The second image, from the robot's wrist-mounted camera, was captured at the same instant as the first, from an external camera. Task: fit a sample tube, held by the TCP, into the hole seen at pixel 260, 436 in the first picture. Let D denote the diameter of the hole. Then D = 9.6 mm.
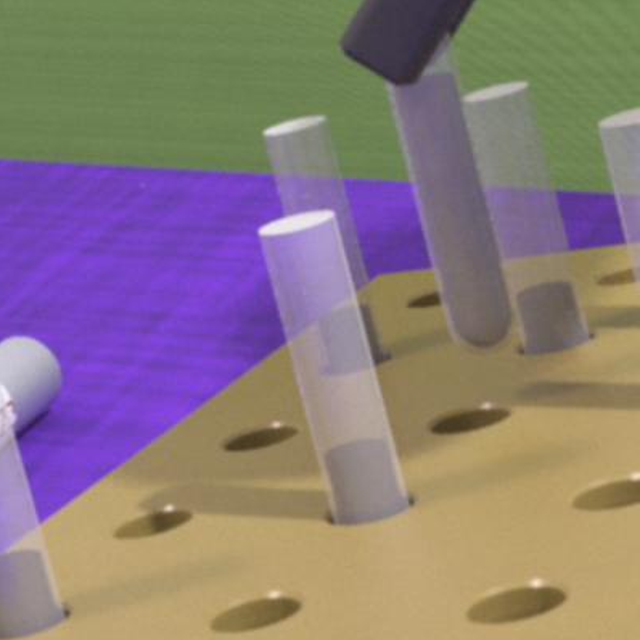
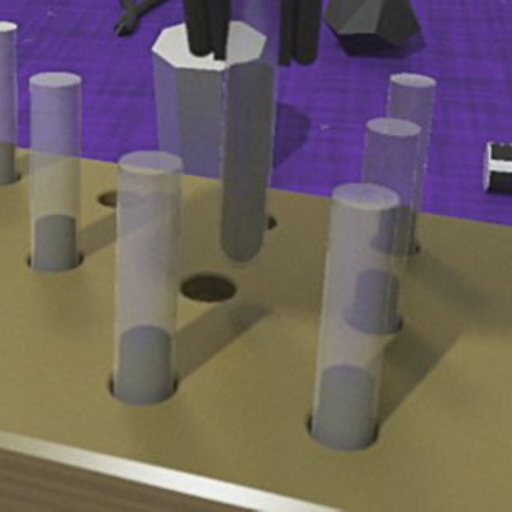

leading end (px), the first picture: (490, 352)
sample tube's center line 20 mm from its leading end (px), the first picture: (451, 194)
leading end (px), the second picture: (239, 264)
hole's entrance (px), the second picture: (253, 219)
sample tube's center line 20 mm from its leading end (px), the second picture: (246, 152)
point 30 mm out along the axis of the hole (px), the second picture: (262, 77)
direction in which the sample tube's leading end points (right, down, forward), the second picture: [-0.07, 0.96, 0.26]
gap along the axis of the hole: 0.6 cm
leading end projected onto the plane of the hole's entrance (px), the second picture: (237, 298)
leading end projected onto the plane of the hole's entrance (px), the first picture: (502, 400)
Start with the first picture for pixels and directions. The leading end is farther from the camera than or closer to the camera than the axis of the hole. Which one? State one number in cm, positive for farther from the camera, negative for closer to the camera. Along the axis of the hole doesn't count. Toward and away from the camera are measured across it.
-1.0
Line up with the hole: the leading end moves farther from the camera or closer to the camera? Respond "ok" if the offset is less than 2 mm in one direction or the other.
farther
